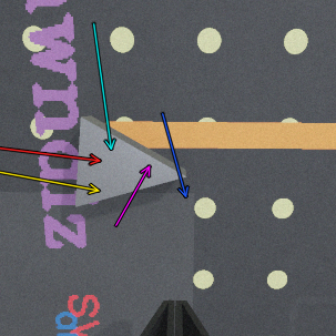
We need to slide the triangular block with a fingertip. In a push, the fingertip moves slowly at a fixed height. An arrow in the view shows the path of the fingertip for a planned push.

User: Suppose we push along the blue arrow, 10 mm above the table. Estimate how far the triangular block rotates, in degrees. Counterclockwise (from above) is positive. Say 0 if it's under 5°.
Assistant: -29
